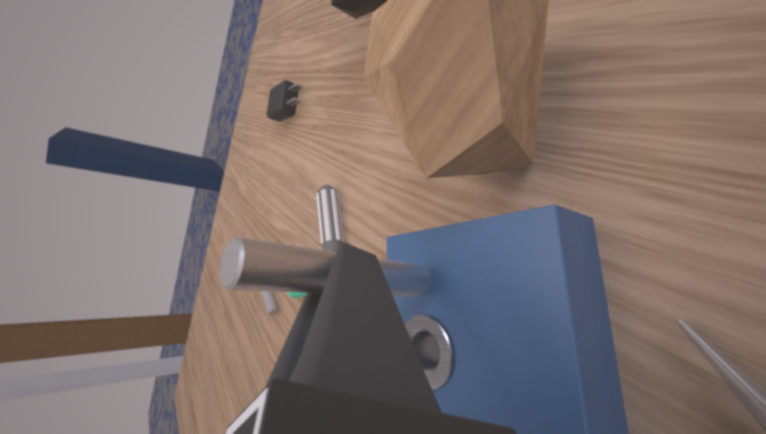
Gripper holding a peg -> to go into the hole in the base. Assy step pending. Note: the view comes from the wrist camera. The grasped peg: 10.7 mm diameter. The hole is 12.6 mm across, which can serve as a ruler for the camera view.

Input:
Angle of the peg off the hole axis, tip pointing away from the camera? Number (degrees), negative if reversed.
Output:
6
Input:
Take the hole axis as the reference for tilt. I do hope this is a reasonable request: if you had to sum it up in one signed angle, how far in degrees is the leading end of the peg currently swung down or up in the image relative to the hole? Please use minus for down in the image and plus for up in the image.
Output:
-3°
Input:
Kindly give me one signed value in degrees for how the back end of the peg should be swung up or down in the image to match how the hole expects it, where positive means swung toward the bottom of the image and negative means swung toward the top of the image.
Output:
+3°
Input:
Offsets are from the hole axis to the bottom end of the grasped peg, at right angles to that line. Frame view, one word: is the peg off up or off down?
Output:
up
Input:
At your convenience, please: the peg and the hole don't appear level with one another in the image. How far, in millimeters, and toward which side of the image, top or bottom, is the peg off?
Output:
Toward the top, 22 mm
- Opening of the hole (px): [422, 350]
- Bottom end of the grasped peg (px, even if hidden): [419, 281]
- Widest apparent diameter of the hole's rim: 41 px
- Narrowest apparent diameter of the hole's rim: 27 px
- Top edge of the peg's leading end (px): [417, 267]
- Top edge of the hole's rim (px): [420, 331]
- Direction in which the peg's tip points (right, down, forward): [0.70, 0.20, 0.68]
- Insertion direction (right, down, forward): [0.77, 0.13, 0.63]
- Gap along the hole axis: 3 mm
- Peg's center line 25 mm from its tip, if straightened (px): [360, 281]
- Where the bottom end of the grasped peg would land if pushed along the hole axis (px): [425, 281]
